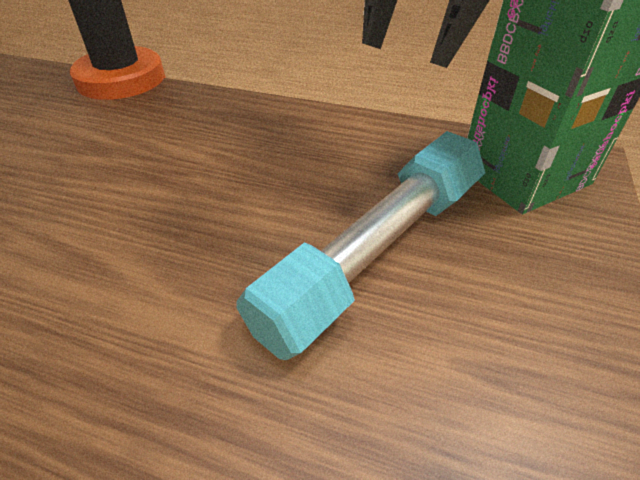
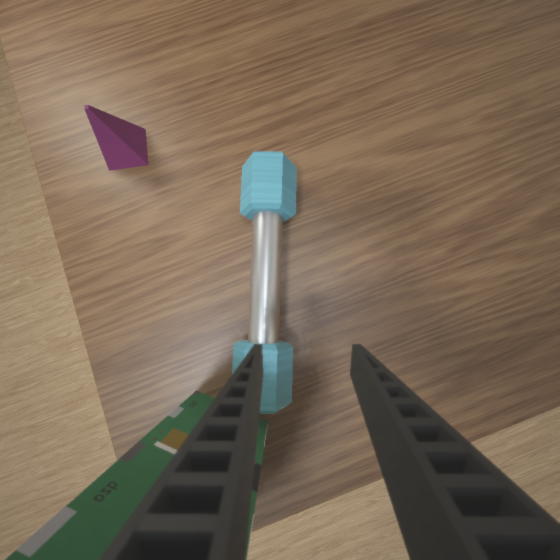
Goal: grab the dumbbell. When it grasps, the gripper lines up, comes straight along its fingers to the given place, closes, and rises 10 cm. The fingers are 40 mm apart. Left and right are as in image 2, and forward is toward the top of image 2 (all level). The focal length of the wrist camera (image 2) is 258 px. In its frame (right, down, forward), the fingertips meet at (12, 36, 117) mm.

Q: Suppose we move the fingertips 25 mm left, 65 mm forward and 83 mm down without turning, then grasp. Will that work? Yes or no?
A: Yes

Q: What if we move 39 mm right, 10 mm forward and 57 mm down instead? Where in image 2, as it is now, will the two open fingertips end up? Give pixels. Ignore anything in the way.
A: (327, 328) and (386, 328)

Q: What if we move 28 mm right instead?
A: (323, 359) and (412, 359)

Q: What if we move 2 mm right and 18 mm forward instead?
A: (268, 320) and (354, 320)

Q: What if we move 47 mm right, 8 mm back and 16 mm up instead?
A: (380, 389) and (484, 389)

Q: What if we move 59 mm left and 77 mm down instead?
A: (192, 340) and (245, 340)

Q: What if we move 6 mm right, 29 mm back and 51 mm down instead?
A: (278, 392) and (341, 392)

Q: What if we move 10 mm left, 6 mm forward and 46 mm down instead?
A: (253, 337) and (316, 336)

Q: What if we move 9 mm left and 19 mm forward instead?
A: (243, 317) and (330, 317)
